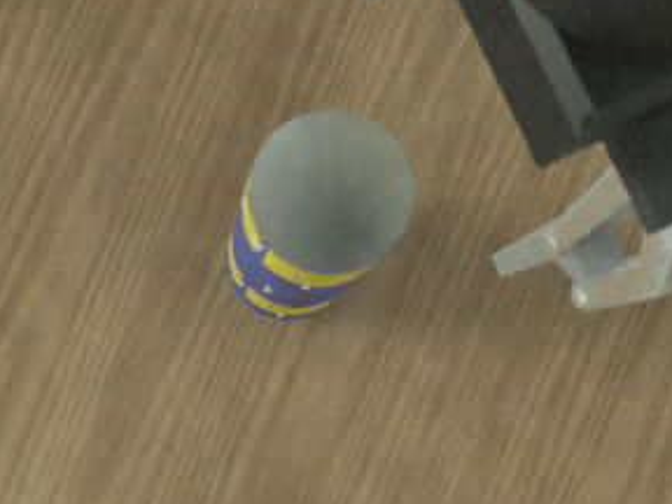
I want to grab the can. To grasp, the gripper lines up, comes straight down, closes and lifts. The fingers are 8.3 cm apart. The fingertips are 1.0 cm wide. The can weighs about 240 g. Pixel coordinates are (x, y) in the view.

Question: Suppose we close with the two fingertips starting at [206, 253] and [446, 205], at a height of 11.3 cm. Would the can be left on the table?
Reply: No.
